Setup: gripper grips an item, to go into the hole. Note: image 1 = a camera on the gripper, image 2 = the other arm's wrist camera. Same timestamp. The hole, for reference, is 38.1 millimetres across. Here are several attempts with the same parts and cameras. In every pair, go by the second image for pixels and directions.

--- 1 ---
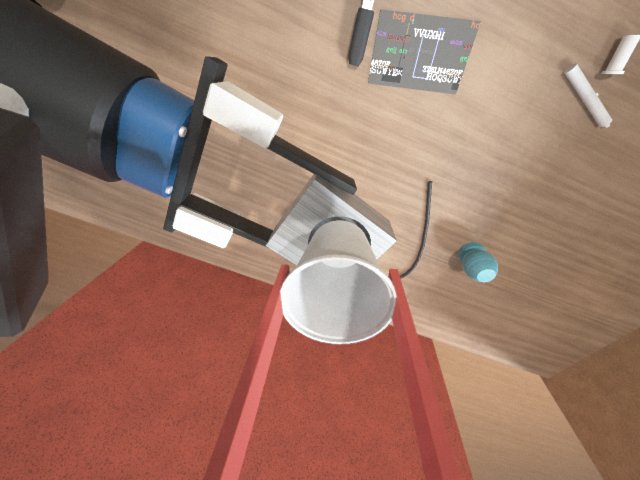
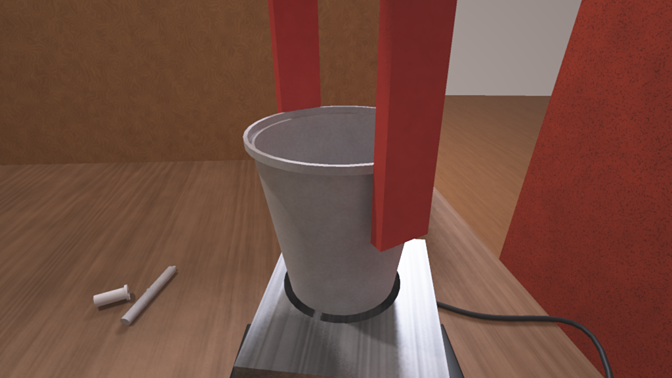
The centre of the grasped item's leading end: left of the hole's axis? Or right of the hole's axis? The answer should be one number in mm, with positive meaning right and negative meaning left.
0
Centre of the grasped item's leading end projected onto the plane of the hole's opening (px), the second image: (342, 277)

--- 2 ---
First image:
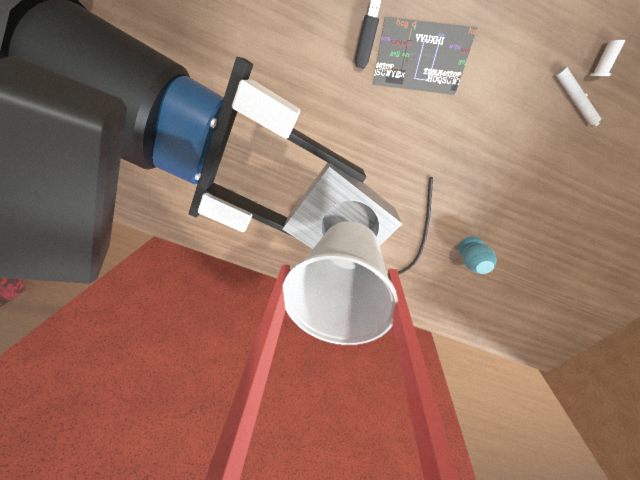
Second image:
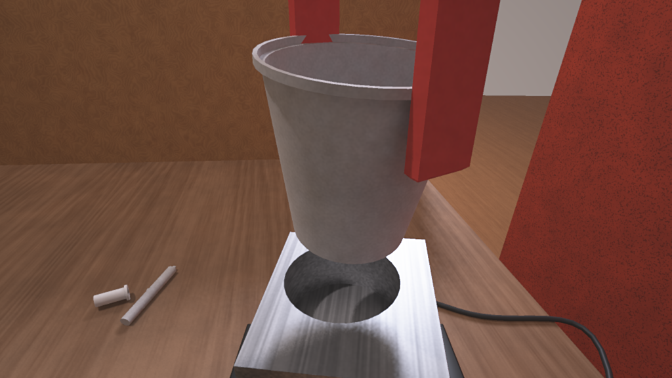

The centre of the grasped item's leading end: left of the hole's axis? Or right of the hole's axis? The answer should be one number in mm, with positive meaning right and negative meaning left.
2
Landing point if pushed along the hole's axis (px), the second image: (348, 275)

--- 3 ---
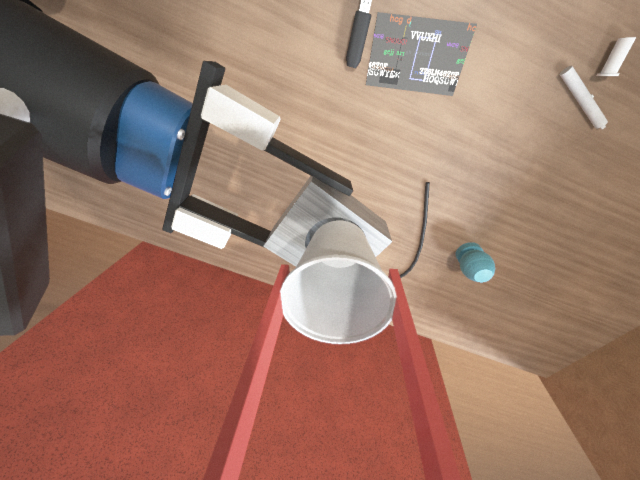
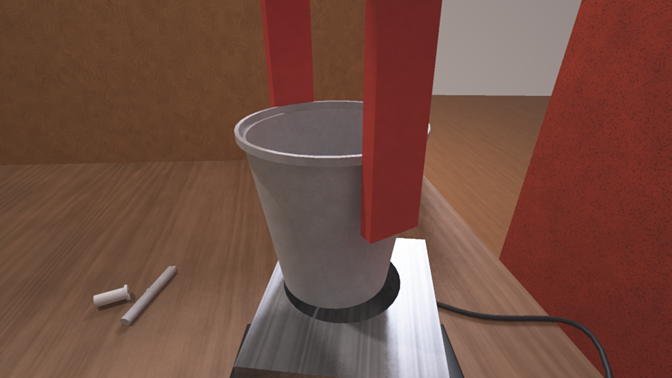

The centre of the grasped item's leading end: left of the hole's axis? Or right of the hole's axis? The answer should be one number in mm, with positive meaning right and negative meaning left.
-2
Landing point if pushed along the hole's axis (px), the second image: (335, 275)

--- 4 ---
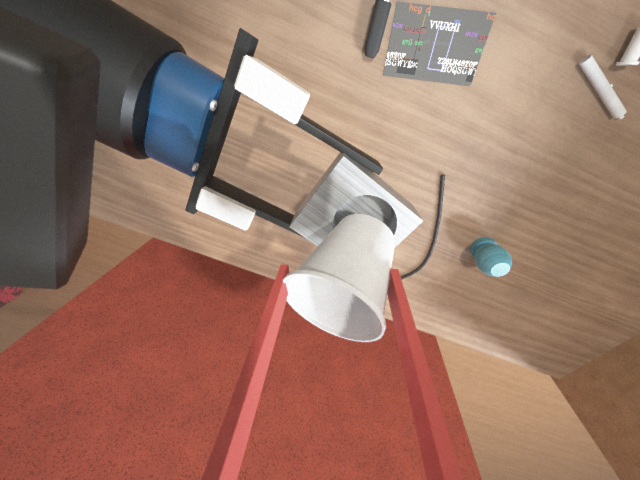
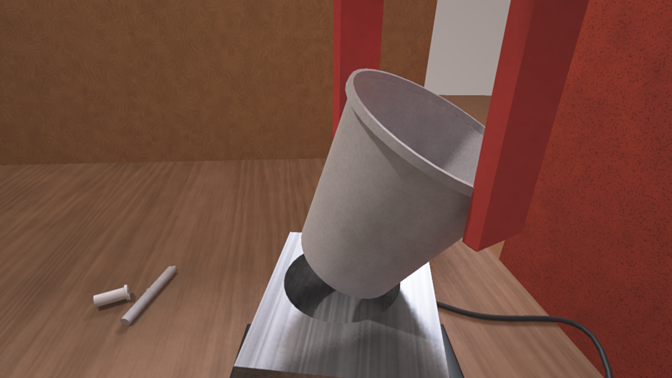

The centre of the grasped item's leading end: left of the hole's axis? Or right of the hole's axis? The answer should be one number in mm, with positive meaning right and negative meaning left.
2
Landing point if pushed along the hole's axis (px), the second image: (349, 274)
